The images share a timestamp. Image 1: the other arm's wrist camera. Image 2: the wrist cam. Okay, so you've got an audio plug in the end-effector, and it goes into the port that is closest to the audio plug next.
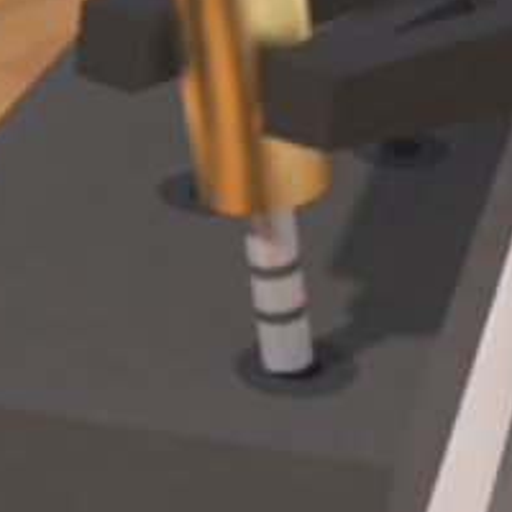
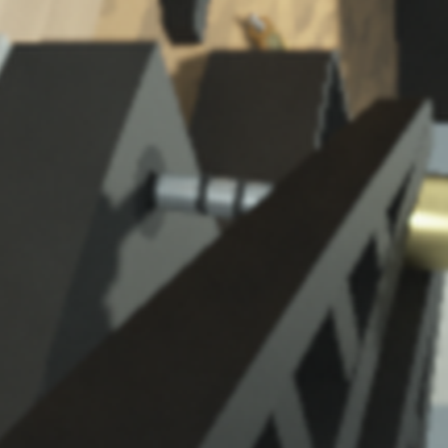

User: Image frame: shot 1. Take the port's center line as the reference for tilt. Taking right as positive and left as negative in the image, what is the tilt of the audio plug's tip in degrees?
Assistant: 9°
